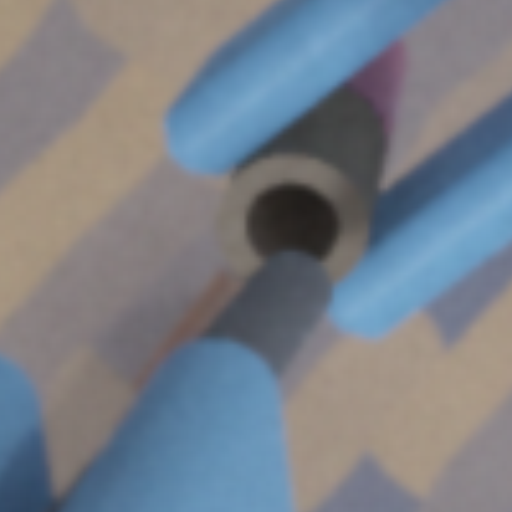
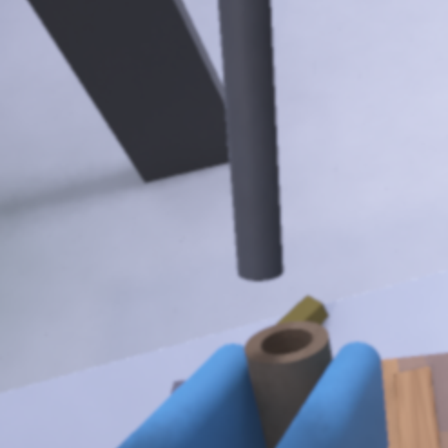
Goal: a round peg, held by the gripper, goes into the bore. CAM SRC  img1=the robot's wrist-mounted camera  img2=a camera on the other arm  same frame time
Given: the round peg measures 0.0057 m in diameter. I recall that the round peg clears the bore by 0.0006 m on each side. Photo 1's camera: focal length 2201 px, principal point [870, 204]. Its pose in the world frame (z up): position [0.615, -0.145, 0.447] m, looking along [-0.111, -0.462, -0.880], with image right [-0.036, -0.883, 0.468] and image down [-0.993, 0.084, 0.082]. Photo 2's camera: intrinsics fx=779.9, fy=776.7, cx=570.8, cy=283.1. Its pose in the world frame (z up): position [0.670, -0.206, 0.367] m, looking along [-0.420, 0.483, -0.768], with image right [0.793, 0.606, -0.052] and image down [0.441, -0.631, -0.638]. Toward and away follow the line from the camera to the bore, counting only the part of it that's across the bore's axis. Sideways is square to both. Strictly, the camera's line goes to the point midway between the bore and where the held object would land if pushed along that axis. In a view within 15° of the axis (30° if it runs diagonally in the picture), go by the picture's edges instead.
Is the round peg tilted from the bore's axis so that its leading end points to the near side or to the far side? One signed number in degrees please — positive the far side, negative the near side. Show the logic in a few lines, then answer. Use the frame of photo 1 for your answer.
Leading end at [292, 289]
10 mm back along its center line: [259, 331]
If it were straight, that would be at [276, 339]
The difference has a component of 2.7 px to the near side
At about 14.01 px/mm, that's 2.7 / 14.01 = 0.2 mm
Its tail end leans asin(0.2 / 10) = 1° that way, so its leading end points to the far side
Answer: 1
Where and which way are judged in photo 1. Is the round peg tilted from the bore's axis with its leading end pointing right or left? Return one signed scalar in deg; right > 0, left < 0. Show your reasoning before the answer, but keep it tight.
Leading end at [292, 289]
10 mm back along its center line: [259, 331]
If it were straight, that would be at [276, 339]
The difference has a component of 18.5 px left
At about 15.37 px/mm, that's 18.5 / 15.37 = 1.2 mm
Its tail end leans asin(1.2 / 10) = 7° that way, so its leading end points right
Answer: 7
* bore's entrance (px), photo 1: [292, 226]
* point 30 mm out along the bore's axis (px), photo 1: [241, 373]
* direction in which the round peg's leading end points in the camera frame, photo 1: [-0.04, -0.24, 0.97]
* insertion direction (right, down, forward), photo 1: [-0.14, -0.30, 0.94]
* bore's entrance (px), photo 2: [287, 341]
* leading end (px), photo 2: [260, 272]
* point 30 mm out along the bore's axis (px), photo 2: [245, 131]
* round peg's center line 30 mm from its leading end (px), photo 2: [247, 40]
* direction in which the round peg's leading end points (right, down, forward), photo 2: [-0.11, 0.90, 0.42]
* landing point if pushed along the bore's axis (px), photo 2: [275, 341]
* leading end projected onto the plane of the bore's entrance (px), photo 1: [308, 241]
